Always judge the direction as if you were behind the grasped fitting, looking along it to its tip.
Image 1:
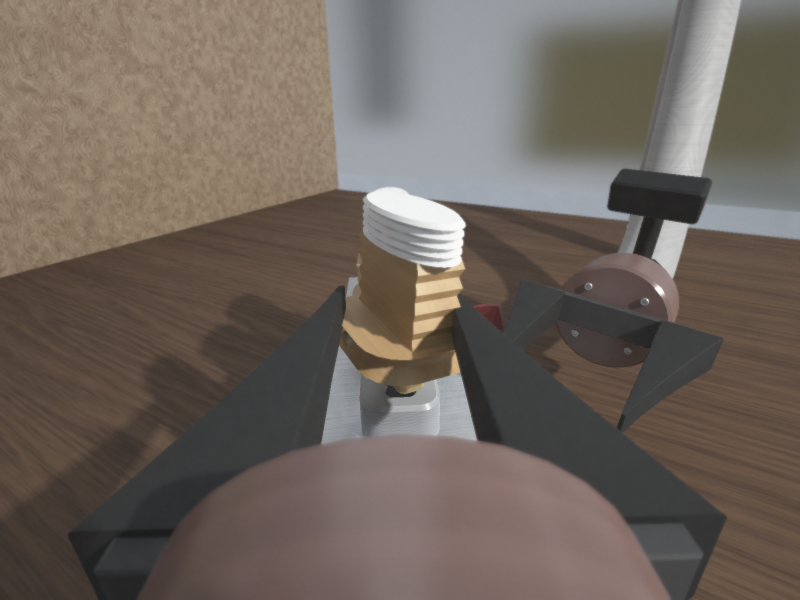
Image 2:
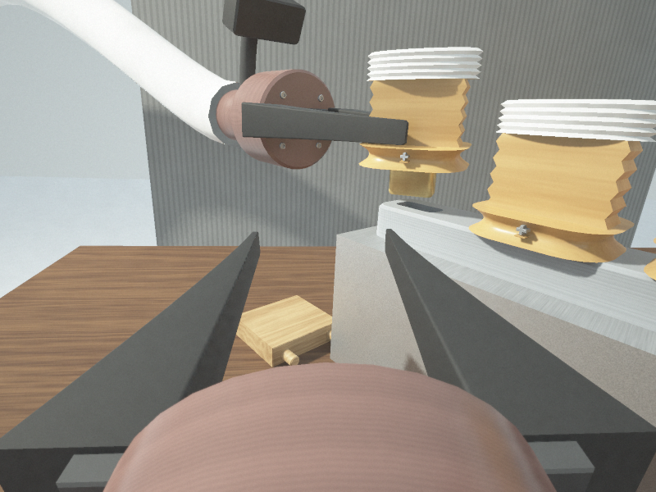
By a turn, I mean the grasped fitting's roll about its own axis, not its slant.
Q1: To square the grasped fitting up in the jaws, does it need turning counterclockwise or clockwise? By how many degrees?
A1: Clockwise, 27°
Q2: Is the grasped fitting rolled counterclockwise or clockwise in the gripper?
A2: Counterclockwise
